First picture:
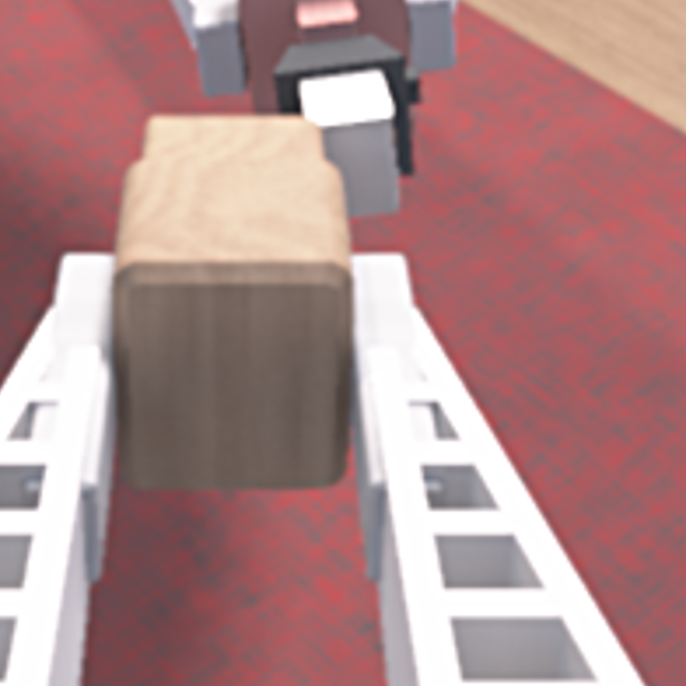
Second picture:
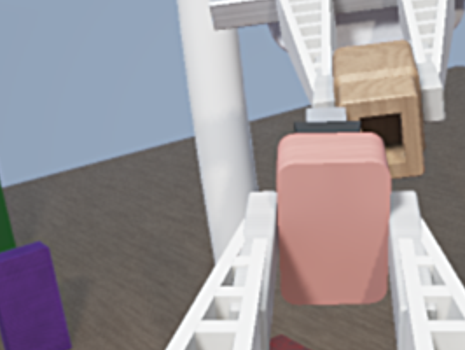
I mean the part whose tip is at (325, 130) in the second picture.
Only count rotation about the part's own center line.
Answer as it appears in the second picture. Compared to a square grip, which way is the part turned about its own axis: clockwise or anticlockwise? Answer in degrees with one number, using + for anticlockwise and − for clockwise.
0
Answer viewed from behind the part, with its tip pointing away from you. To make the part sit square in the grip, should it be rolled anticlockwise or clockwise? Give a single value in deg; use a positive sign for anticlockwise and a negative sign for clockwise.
0
